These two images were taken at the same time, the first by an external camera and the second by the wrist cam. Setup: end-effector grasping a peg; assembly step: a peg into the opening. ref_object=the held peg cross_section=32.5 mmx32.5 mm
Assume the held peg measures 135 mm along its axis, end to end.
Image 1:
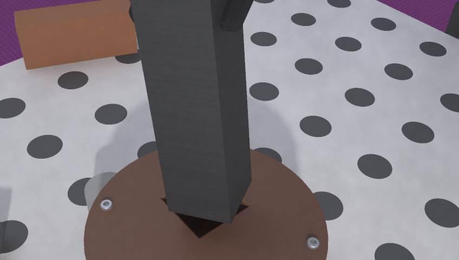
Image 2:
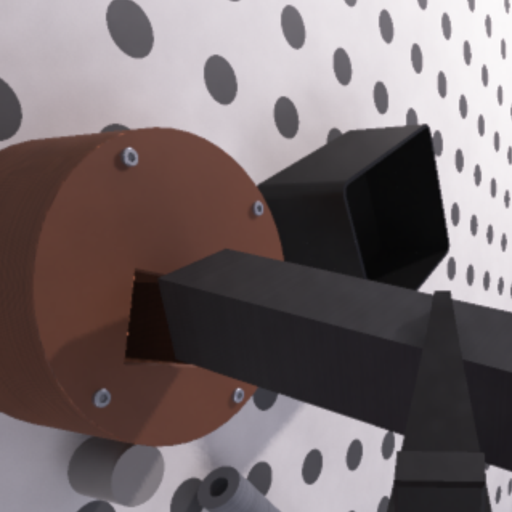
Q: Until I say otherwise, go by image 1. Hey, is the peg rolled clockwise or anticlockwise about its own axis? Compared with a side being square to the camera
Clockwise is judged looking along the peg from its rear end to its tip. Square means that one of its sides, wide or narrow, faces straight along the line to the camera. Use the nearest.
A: clockwise

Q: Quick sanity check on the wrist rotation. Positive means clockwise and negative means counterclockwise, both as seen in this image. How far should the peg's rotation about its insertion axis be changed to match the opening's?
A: 30°

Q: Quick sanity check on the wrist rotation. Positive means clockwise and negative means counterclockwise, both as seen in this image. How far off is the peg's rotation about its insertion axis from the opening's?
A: -30°

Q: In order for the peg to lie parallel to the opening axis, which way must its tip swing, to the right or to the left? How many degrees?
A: left, 6°

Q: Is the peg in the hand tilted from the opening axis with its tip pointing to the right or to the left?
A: right

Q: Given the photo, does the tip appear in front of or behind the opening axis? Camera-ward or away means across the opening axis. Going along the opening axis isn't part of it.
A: in front

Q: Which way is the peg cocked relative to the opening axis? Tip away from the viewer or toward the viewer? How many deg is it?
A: toward, 7°
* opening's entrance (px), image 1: (204, 201)
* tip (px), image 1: (211, 195)
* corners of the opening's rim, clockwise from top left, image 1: (161, 197), (209, 169), (248, 205), (199, 236)
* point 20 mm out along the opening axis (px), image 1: (205, 175)
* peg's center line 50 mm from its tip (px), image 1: (201, 113)
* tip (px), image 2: (201, 302)
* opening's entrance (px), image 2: (167, 320)
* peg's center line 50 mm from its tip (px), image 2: (308, 332)
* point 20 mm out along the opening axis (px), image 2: (207, 323)
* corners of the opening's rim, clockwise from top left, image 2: (136, 271), (204, 284), (195, 364), (126, 361)
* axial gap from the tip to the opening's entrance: 13.7 mm
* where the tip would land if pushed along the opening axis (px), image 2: (174, 301)
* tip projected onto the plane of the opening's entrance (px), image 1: (210, 212)
